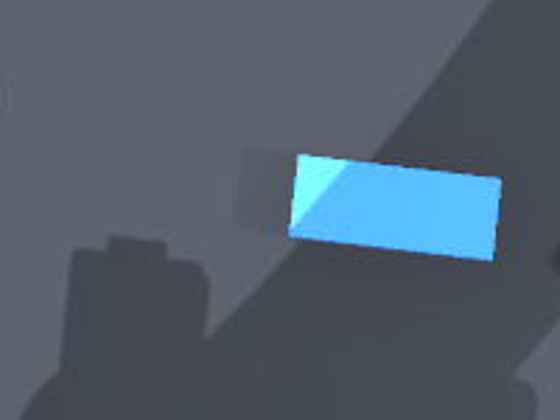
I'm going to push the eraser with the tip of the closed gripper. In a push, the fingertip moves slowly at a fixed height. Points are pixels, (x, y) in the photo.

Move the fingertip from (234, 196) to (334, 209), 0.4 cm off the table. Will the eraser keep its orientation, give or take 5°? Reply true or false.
true
